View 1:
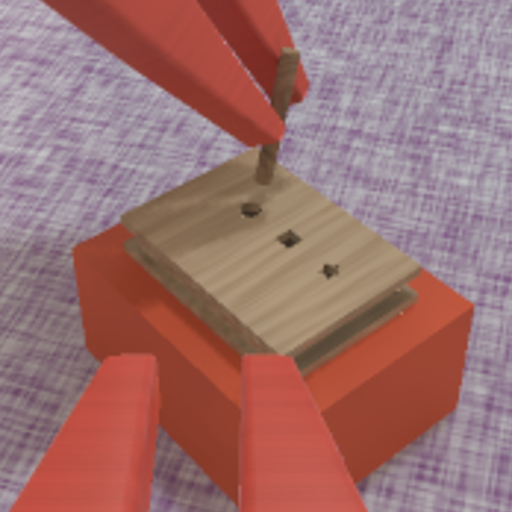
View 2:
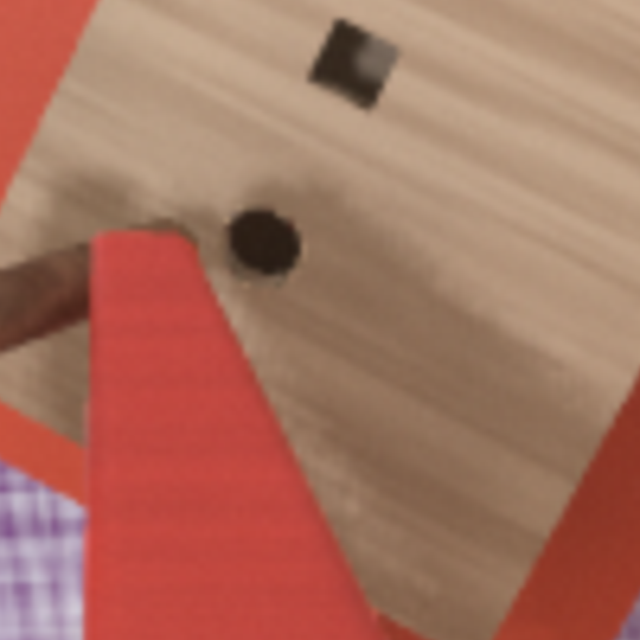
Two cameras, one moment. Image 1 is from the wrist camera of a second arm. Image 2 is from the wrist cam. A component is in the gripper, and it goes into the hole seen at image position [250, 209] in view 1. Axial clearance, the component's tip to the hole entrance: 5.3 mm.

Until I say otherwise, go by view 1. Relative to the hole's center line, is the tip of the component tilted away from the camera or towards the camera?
towards

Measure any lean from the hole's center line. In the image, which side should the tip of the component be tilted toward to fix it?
Right

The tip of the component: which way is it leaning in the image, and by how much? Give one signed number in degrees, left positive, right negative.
11.2°

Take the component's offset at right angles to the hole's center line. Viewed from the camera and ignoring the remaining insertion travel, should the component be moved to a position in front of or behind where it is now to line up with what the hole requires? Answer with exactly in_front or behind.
in_front

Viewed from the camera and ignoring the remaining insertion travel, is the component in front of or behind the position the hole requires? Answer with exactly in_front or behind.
behind
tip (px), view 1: x=262, y=181
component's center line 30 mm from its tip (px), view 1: x=286, y=70
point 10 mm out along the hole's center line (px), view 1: x=250, y=178
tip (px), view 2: x=168, y=252
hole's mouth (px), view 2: x=260, y=248
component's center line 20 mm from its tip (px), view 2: x=16, y=305
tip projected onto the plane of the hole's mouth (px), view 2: x=183, y=231
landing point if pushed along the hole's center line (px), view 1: x=262, y=197

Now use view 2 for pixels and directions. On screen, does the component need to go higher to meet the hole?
No
